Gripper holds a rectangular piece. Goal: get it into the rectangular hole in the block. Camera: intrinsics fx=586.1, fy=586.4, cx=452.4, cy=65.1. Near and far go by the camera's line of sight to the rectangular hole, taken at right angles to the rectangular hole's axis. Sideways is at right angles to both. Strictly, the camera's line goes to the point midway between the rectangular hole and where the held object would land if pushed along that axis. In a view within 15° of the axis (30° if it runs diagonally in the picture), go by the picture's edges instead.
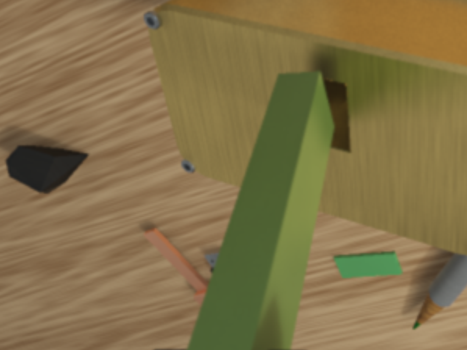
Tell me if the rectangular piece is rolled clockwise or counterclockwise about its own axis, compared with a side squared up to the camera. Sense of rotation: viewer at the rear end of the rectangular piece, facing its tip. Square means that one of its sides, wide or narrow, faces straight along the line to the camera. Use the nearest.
counterclockwise
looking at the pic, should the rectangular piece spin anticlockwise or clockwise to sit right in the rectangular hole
clockwise
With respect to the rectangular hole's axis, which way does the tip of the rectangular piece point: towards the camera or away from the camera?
away
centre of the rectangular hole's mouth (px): (326, 114)
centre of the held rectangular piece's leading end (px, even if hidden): (308, 98)
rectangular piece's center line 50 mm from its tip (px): (267, 256)
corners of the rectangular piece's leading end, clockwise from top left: (284, 73), (317, 72), (329, 120), (299, 122)
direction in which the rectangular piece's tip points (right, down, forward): [-0.02, -0.63, 0.78]
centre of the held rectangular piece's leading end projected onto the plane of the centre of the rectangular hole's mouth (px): (314, 92)
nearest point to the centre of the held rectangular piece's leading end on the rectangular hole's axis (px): (320, 120)
